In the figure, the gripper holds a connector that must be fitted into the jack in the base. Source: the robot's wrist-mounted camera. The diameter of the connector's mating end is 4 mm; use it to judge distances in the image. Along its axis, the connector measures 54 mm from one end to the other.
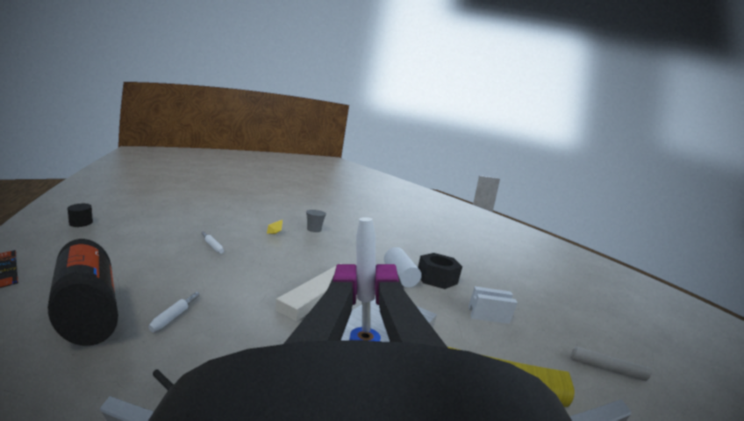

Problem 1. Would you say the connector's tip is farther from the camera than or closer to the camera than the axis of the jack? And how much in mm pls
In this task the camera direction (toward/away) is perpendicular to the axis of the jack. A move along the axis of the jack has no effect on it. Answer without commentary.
0.0 mm
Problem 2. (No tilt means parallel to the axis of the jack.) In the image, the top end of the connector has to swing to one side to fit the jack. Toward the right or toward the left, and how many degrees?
Toward the right, 8.8°
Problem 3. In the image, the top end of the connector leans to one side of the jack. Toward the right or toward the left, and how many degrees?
Toward the left, 8.8°
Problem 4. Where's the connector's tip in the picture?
[366, 330]
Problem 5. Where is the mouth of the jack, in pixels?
[365, 335]
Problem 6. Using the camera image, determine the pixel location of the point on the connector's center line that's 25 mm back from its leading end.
[366, 283]
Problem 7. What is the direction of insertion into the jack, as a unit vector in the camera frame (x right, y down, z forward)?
[-0.15, 0.96, 0.24]
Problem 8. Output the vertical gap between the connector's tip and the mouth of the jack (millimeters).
3.0
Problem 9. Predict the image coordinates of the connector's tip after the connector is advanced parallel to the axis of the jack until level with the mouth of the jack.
[365, 335]
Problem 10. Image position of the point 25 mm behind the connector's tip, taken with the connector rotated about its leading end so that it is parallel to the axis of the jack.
[375, 283]
